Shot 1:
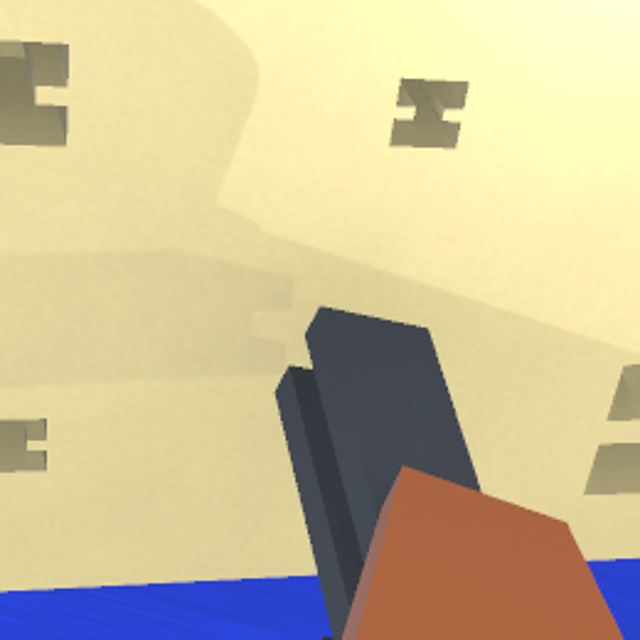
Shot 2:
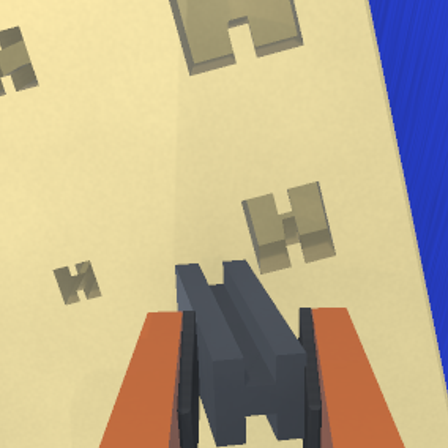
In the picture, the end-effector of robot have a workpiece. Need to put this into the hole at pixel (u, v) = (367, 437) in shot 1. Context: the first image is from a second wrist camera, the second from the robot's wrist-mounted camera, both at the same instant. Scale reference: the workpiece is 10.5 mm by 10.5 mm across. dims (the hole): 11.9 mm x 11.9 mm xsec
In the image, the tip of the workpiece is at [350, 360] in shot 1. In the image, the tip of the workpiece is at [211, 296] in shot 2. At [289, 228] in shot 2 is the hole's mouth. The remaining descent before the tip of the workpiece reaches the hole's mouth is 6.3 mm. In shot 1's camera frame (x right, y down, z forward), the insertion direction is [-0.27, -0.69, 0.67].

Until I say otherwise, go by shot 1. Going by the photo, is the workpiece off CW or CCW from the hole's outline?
It's off 13° CW.
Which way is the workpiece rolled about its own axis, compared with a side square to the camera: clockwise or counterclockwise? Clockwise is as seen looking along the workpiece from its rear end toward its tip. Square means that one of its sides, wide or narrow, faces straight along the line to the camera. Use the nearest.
clockwise
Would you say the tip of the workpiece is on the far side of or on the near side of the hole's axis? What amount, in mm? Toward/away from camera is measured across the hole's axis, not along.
14.4 mm to the near side
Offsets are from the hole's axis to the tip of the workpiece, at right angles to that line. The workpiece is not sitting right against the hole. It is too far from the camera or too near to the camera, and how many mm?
Too near to the camera, by 14.4 mm.
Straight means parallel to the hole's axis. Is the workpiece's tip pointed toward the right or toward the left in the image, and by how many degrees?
Toward the right, 5°
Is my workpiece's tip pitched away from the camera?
No.
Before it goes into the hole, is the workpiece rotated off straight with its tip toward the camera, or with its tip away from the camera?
It's rotated with its tip toward the camera.
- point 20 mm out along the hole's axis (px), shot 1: [422, 574]
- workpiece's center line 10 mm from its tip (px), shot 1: [374, 443]
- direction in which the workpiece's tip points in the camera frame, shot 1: [-0.23, -0.80, 0.56]
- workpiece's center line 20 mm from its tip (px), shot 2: [233, 341]
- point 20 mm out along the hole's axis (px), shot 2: [296, 269]
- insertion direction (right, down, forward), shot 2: [-0.02, -0.39, 0.92]
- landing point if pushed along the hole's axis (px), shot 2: [212, 282]
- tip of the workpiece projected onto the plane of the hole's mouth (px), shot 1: [334, 320]
